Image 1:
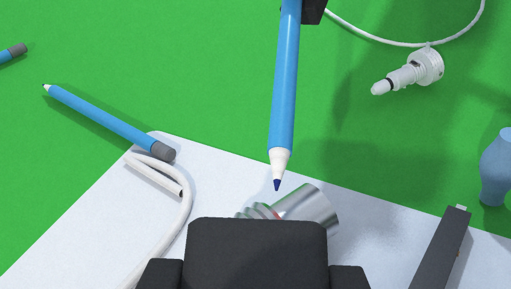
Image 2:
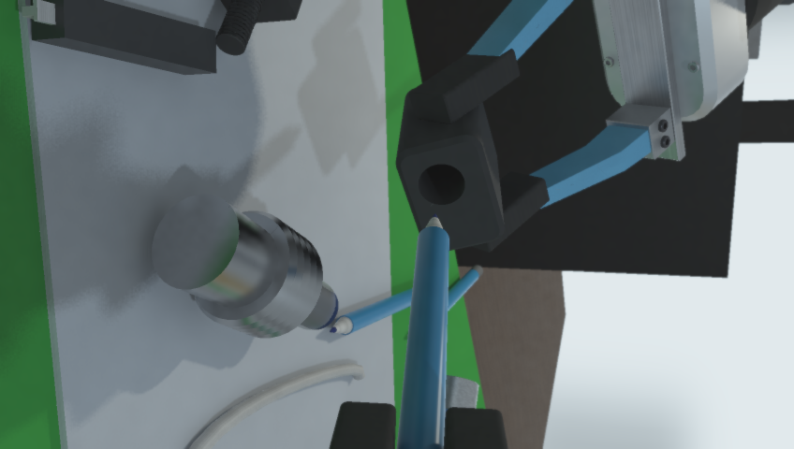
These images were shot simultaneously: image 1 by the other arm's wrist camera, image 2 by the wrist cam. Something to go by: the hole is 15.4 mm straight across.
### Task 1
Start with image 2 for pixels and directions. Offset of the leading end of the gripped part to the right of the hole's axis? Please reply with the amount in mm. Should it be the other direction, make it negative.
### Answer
-1.7

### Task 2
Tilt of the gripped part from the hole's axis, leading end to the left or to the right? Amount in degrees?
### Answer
Right, 0.5 deg

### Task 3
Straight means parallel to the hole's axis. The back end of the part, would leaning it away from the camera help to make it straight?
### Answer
Yes

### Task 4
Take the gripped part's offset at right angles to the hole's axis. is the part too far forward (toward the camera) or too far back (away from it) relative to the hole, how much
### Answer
too far back, 0.7 mm

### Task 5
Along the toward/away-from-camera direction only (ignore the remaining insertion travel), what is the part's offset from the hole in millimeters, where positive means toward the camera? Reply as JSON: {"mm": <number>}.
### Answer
{"mm": -0.7}

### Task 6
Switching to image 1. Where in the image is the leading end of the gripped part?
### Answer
(276, 190)

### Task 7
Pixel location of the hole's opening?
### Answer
(276, 237)

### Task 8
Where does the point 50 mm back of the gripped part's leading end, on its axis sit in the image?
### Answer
(285, 79)

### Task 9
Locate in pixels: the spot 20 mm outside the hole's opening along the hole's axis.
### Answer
(277, 183)

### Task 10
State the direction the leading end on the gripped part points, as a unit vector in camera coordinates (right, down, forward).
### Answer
[-0.10, 0.84, -0.54]

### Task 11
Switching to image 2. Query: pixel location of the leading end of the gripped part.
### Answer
(435, 215)

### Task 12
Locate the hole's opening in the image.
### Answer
(441, 184)

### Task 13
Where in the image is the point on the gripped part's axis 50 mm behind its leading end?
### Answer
(429, 309)

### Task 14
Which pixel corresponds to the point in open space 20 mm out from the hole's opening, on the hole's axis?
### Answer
(440, 216)

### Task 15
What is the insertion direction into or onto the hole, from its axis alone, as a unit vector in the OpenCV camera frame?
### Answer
[0.07, -0.53, 0.84]

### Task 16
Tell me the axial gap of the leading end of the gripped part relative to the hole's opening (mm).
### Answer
18.1 mm

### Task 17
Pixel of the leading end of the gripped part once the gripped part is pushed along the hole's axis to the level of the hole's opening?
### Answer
(436, 186)

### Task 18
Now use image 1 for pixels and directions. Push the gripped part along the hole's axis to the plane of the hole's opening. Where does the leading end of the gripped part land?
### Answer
(275, 240)
